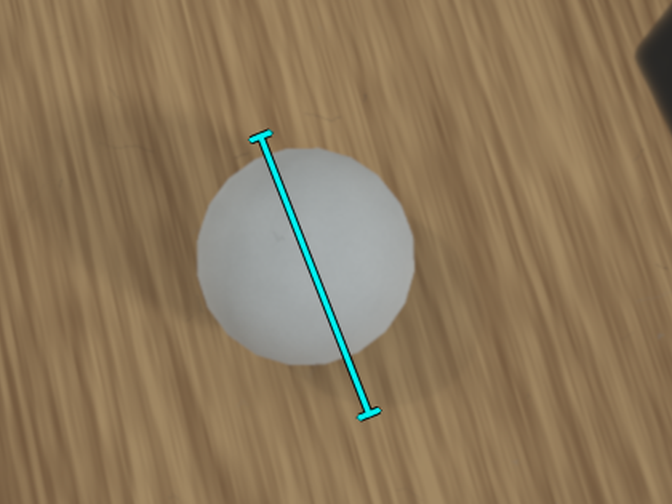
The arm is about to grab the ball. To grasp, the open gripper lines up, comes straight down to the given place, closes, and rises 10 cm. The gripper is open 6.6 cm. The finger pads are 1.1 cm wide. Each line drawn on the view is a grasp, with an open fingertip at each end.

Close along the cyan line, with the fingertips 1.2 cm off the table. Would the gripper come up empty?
No.
